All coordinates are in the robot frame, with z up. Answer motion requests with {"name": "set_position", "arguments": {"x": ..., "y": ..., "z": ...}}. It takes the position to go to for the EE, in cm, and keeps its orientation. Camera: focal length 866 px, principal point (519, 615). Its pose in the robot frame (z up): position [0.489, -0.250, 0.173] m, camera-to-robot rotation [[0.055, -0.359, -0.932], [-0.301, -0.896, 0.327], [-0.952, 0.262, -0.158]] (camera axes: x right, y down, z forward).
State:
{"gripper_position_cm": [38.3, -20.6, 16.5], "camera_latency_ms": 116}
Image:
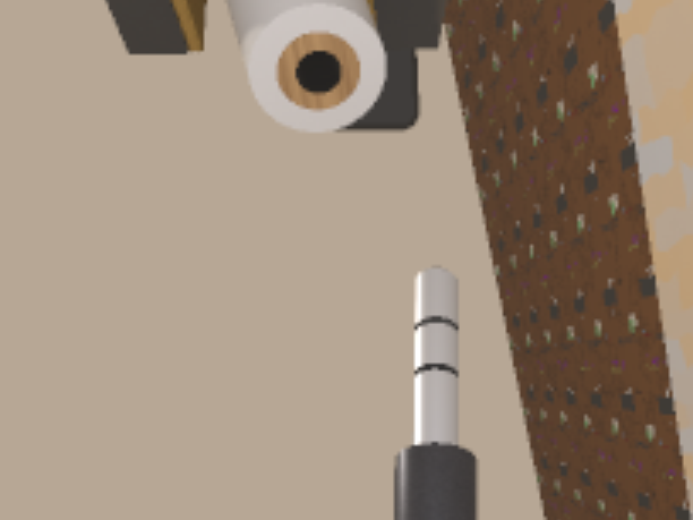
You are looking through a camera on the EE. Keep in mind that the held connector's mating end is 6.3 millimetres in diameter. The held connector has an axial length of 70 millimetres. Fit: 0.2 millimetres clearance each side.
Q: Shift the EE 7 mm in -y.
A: {"name": "set_position", "arguments": {"x": 38.3, "y": -21.3, "z": 16.5}}
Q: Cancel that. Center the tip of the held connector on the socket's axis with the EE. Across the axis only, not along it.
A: {"name": "set_position", "arguments": {"x": 39.2, "y": -20.6, "z": 17.4}}
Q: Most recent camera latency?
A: 116 ms
